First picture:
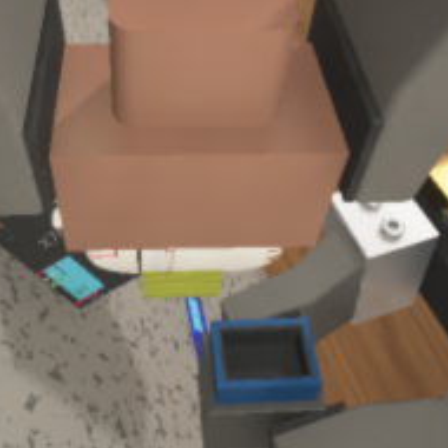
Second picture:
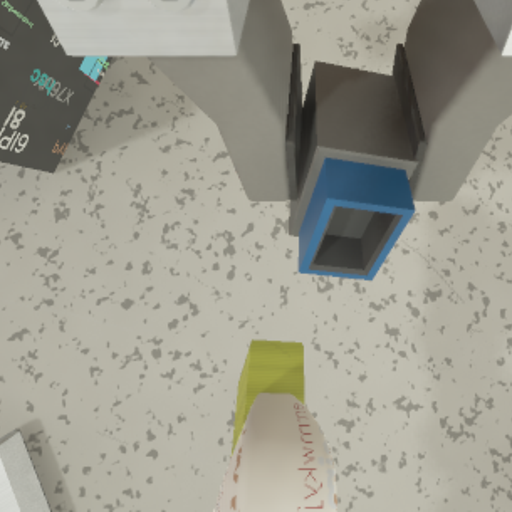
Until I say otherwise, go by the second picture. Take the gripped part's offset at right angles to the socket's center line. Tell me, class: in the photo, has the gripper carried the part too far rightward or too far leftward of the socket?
It has carried it too far leftward.
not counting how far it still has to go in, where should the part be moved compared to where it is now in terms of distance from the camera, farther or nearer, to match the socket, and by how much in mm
nearer, 12.4 mm
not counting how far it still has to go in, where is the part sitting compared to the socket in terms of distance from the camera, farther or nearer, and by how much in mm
farther, 12.4 mm
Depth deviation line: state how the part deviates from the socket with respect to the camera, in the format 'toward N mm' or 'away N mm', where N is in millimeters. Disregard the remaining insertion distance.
away 12.4 mm
